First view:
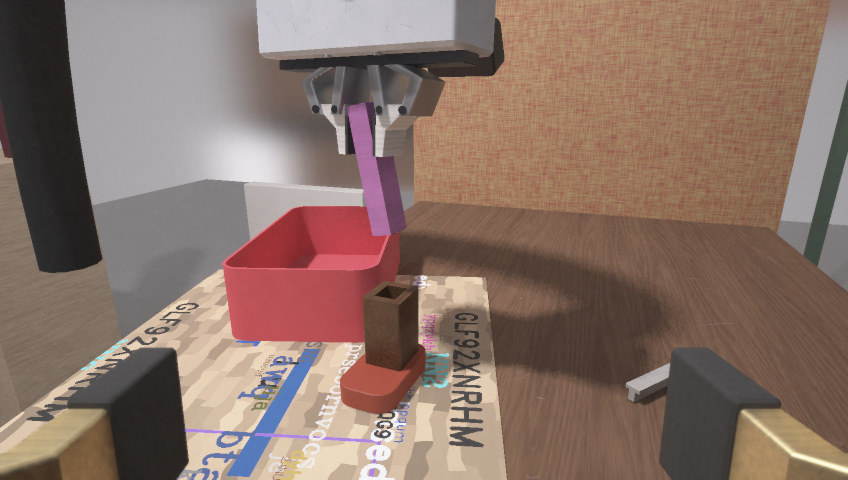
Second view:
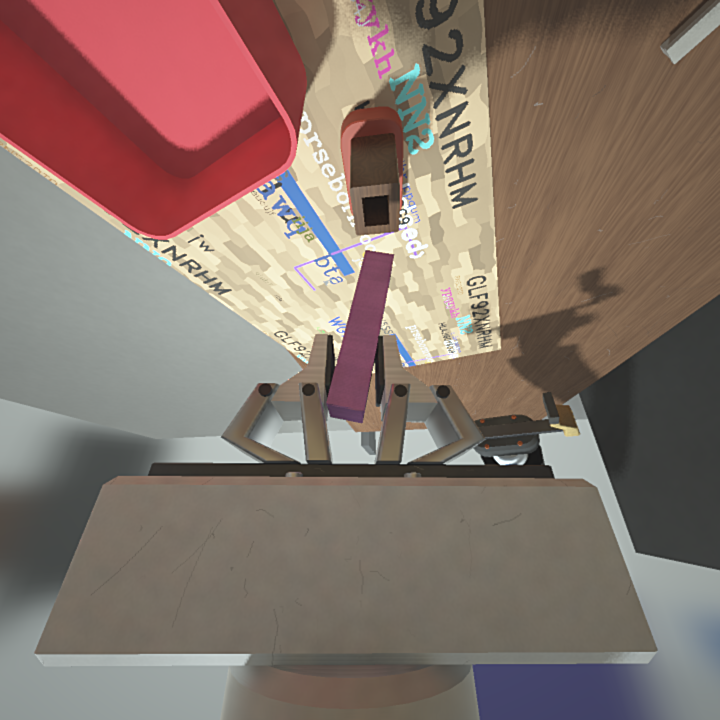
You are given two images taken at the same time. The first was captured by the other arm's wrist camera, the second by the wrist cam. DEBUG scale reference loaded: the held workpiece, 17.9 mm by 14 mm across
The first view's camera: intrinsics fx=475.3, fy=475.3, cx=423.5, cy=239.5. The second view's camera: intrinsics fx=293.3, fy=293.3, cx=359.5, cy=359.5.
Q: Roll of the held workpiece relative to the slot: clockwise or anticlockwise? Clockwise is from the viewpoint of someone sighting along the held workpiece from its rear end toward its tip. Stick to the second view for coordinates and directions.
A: Clockwise
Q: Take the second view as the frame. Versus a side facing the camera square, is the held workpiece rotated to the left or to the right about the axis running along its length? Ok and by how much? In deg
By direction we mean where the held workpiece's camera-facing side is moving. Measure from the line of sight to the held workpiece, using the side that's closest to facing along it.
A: Left, 5°
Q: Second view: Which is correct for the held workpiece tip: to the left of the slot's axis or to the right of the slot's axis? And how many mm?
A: 0 mm
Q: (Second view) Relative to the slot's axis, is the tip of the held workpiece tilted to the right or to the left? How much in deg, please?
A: Right, 11°
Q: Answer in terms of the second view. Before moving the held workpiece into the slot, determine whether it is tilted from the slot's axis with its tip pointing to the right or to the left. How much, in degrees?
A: Right, 11°
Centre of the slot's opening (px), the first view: x=391, y=292
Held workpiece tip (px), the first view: x=390, y=232
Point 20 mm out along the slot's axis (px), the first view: x=390, y=263
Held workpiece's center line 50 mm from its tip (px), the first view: x=374, y=152
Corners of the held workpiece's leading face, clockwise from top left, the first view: x=373, y=236, x=389, y=229, x=405, y=228, x=390, y=235
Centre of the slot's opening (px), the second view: x=376, y=211
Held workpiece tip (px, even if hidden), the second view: x=378, y=264
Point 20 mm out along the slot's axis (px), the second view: x=377, y=236
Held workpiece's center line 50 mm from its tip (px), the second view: x=359, y=350
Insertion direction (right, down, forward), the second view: [0.00, -0.89, 0.45]
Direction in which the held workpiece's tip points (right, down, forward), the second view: [0.19, -0.88, 0.44]
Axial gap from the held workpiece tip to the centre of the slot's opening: 41 mm
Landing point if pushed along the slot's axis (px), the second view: x=376, y=211
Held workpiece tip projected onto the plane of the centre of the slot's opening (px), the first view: x=391, y=291
